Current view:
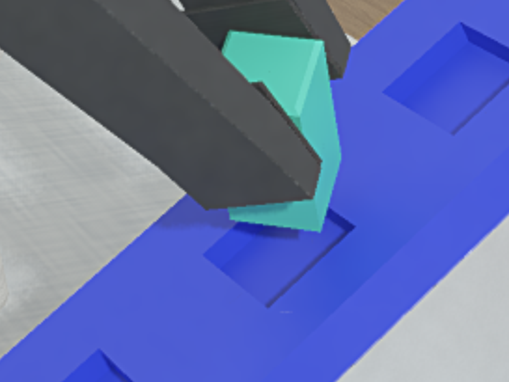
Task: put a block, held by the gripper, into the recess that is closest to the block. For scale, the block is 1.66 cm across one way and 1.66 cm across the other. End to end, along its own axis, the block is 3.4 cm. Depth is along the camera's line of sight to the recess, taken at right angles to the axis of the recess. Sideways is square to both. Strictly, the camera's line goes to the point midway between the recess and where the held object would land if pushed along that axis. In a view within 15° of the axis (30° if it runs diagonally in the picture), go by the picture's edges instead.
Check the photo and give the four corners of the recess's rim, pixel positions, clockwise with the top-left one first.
(201, 254), (287, 177), (356, 226), (268, 308)
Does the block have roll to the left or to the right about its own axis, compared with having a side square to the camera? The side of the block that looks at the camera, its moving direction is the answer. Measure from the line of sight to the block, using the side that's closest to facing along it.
Left
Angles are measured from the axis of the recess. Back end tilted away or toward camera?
toward
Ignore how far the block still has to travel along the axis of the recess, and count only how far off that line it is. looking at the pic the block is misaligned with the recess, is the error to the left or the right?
to the right
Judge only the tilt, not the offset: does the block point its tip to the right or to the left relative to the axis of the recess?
Left
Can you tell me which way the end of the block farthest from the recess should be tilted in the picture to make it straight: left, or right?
Left
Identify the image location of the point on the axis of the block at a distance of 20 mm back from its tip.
(273, 122)
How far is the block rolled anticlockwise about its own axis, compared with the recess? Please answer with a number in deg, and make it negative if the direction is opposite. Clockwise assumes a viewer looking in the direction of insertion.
35.9
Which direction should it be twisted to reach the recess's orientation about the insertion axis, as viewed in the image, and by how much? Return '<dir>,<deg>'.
clockwise,35.9
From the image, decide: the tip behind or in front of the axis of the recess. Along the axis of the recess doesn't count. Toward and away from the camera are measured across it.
Behind
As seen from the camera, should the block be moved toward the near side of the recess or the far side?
near
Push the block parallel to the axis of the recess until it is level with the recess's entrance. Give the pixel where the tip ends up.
(302, 216)
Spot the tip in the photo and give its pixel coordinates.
(287, 191)
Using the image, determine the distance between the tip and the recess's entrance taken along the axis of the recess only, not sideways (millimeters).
7
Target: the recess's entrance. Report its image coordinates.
(277, 241)
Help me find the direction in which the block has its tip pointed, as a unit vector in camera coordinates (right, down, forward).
[0.09, 0.68, 0.72]
